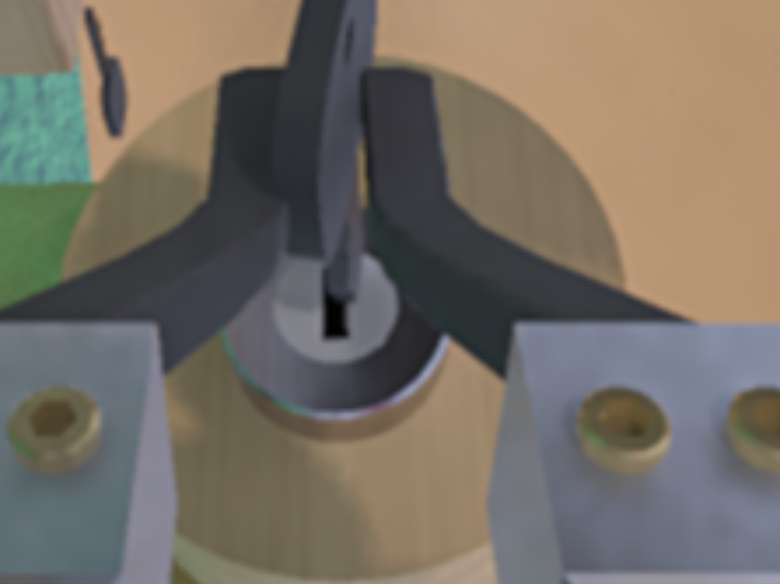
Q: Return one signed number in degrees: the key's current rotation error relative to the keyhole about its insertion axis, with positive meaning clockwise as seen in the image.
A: 11
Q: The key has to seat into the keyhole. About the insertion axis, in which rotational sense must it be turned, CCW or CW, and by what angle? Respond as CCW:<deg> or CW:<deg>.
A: CCW:11
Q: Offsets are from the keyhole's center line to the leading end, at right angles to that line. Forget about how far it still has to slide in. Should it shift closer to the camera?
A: Yes
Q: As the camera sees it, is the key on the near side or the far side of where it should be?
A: the far side
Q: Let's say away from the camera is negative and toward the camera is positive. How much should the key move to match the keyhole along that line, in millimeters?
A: +1.4 mm
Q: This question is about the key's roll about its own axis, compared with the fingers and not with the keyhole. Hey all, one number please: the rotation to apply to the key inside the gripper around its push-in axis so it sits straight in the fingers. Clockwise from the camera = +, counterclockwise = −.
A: -11°
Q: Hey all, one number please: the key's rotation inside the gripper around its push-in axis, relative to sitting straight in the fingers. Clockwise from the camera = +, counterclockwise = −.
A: 11°
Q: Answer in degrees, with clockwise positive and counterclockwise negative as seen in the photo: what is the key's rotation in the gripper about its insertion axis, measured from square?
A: +11°
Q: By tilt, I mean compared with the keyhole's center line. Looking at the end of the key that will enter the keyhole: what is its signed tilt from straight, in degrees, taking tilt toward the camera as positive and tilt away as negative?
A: -2°
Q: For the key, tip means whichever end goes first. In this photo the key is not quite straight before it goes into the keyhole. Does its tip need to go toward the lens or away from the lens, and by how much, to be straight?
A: Toward the lens, 2°
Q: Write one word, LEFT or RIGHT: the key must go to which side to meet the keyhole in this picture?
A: LEFT
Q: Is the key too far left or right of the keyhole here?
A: right
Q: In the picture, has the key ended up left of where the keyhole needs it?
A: No
